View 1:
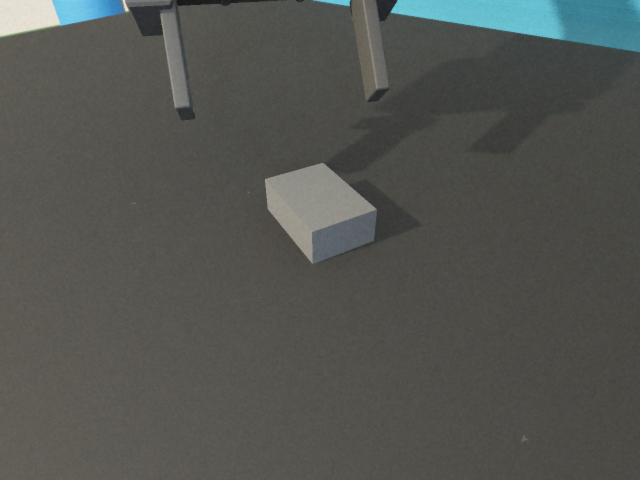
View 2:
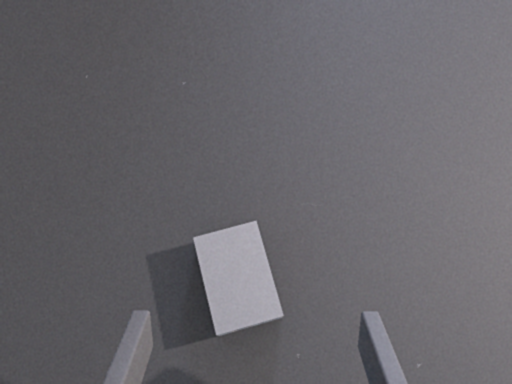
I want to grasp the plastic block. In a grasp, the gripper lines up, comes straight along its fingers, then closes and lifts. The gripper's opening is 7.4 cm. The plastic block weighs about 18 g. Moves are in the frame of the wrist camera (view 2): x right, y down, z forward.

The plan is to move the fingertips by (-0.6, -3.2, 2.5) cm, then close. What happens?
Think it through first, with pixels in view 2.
Open fingertips: (151, 231) and (330, 232)
Their height above the table: 3.3 cm
Way in: clear.
Between the pads: nothing. They close 1.6 cm short of it.
Answer: The fingers miss it, and close on air.
